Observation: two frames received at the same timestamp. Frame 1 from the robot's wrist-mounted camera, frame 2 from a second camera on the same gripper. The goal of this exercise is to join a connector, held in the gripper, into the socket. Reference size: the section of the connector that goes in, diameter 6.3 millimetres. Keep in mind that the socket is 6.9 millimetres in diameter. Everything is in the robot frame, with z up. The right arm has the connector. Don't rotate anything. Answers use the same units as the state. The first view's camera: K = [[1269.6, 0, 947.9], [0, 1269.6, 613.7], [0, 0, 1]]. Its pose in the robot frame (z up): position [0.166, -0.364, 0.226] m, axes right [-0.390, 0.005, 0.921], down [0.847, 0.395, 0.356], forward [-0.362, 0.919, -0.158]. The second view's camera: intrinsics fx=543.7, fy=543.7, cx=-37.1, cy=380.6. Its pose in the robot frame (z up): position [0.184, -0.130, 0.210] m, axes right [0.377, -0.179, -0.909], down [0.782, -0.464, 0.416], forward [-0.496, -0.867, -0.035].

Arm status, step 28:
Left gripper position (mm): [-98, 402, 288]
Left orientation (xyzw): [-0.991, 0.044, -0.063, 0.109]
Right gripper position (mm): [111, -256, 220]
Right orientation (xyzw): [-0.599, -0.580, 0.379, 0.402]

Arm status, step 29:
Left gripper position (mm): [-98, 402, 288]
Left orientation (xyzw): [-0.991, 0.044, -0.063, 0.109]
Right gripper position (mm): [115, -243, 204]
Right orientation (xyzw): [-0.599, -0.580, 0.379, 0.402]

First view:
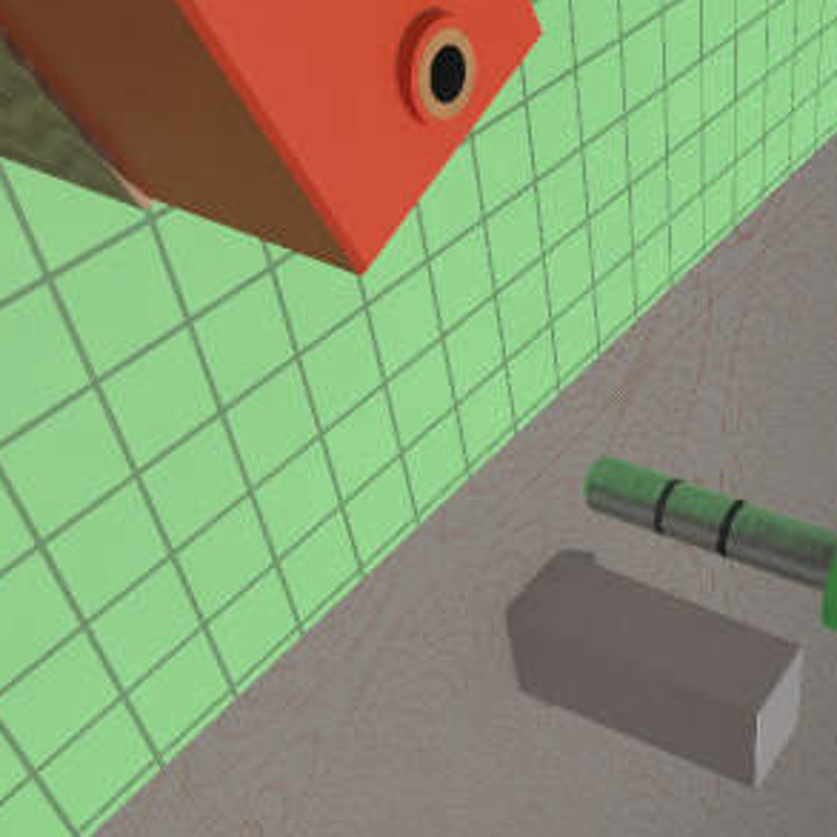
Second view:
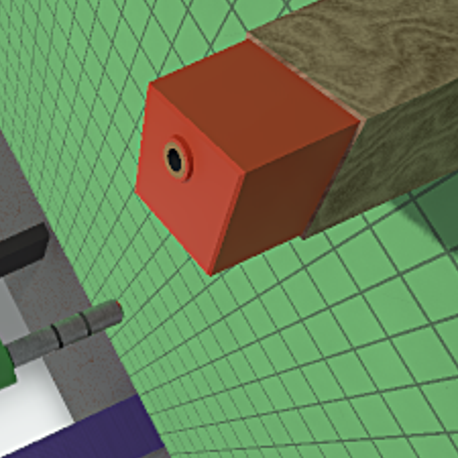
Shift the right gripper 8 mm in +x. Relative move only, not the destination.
[8, 0, 0]
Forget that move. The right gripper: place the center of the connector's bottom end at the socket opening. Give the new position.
[74, -248, 162]
